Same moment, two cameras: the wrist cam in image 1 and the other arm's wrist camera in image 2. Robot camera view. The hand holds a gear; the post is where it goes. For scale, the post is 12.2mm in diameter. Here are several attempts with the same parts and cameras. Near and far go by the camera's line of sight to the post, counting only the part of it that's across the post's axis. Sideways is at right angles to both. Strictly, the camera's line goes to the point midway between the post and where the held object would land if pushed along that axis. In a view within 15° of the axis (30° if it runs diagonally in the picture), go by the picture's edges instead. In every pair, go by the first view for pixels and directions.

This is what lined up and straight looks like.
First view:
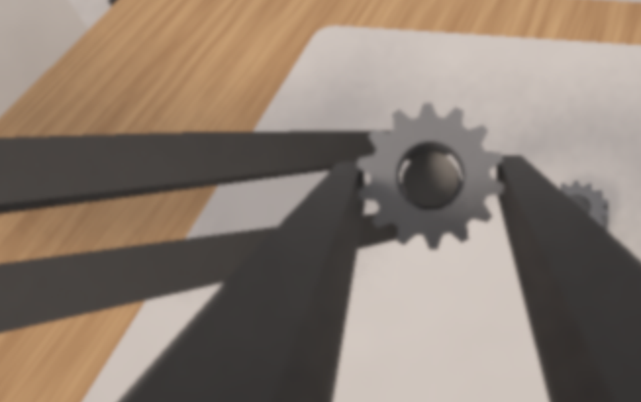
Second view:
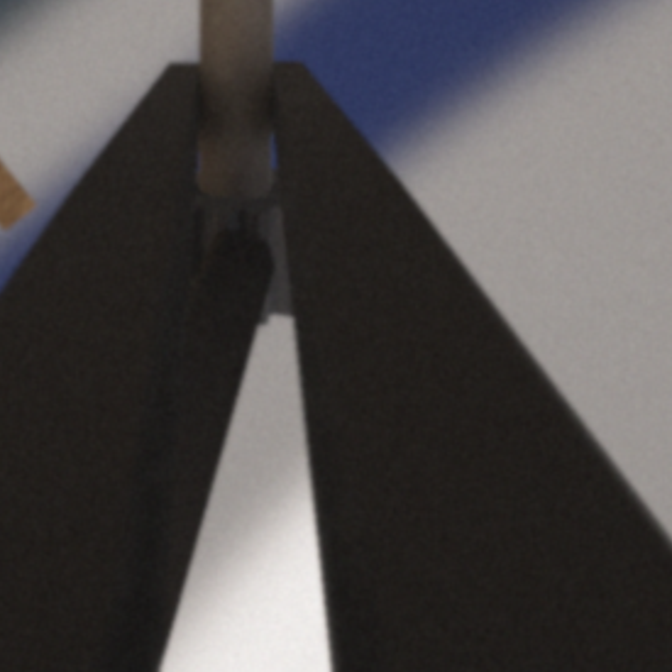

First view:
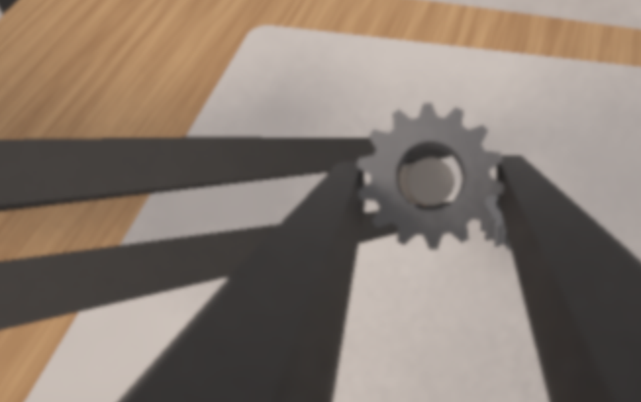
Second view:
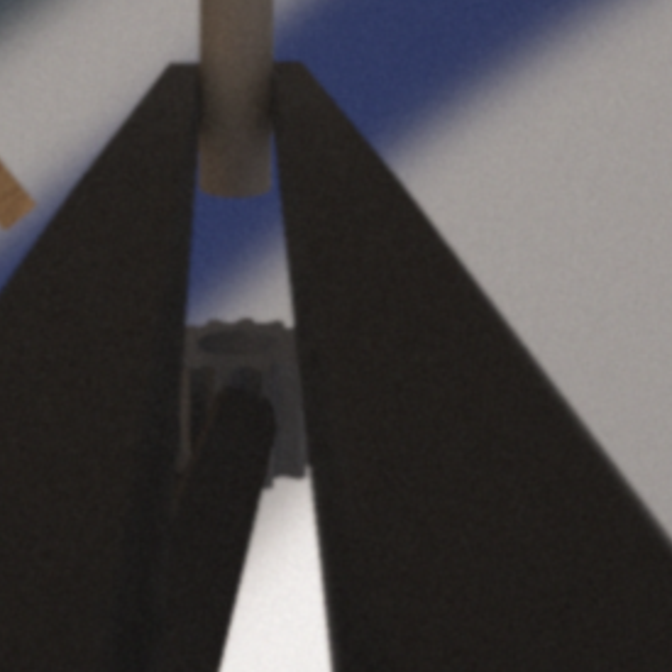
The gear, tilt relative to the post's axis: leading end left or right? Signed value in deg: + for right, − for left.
9
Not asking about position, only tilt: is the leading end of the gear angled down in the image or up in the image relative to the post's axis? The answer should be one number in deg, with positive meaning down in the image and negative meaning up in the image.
0
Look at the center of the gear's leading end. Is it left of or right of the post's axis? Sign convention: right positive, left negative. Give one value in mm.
-4.3
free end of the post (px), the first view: x=431, y=181
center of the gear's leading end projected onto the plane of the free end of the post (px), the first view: x=414, y=181

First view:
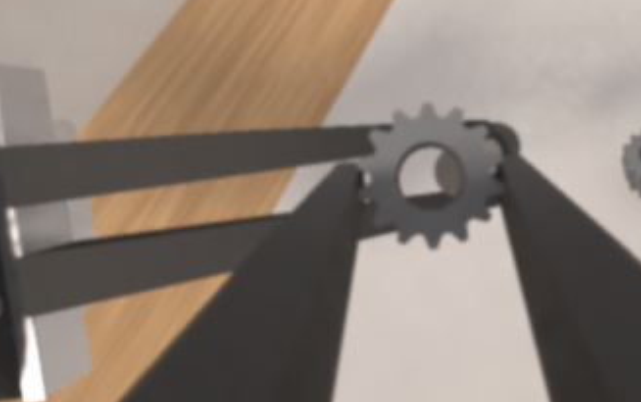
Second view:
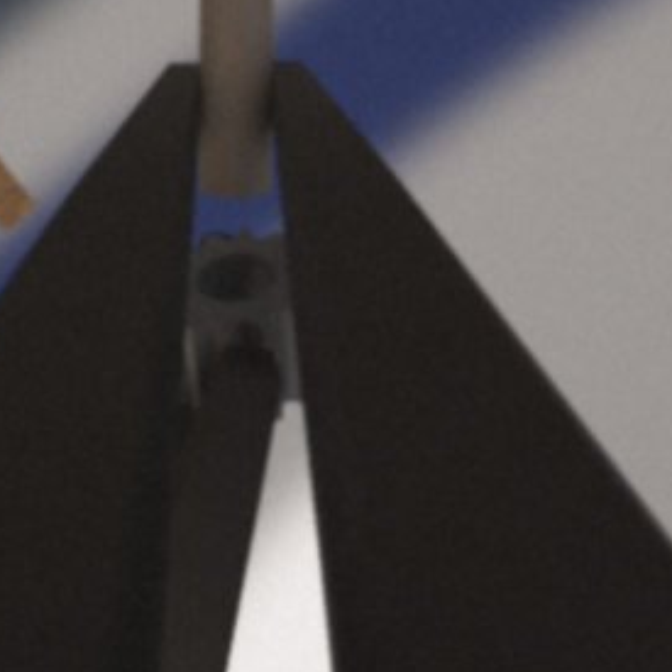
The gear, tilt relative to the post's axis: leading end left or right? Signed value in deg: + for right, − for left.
-11
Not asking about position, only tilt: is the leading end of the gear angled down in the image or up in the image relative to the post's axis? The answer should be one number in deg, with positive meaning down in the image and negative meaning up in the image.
8
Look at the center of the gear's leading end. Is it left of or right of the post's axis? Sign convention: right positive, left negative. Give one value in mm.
-4.1
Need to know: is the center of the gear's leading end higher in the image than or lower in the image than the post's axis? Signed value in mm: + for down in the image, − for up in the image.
0.2
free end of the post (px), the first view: x=458, y=171
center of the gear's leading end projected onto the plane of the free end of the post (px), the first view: x=441, y=172

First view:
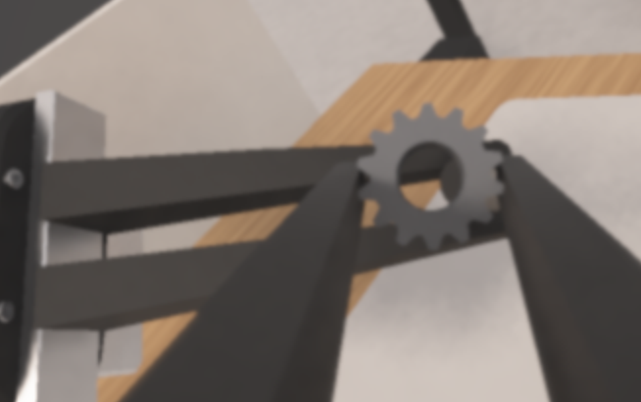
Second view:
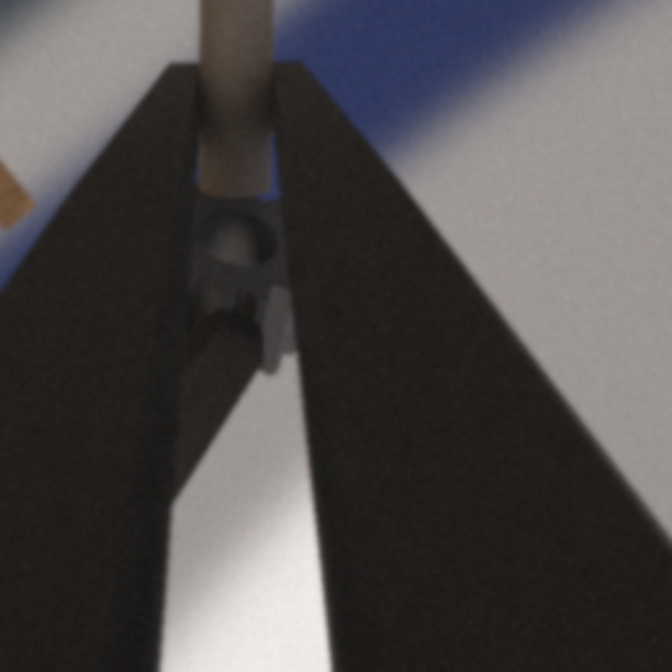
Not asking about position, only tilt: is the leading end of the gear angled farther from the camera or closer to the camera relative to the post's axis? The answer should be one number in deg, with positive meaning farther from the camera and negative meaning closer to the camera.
22
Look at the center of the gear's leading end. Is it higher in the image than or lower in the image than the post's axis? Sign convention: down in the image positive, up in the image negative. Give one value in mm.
2.9
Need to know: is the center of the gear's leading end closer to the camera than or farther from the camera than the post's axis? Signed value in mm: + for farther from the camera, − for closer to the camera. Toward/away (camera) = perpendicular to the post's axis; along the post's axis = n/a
5.0
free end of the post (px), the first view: x=464, y=181
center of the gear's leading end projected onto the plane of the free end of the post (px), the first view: x=440, y=183

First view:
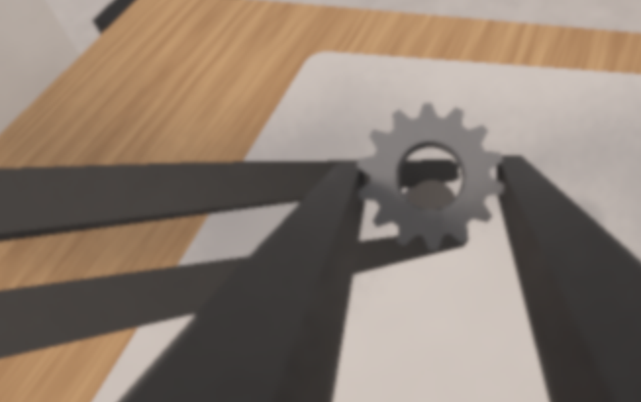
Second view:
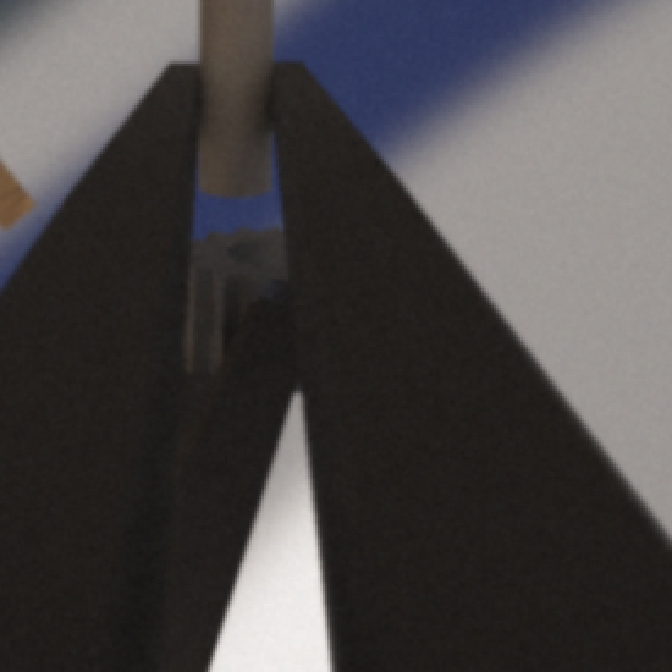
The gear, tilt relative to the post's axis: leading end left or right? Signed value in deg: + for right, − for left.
1
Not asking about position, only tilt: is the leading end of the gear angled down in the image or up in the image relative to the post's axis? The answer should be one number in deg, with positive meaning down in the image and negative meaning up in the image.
-2
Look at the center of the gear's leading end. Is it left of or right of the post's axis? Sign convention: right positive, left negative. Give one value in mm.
-0.6
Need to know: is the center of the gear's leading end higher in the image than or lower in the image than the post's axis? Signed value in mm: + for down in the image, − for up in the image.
-5.7
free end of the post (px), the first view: x=431, y=205
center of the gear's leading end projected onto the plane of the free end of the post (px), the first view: x=429, y=181
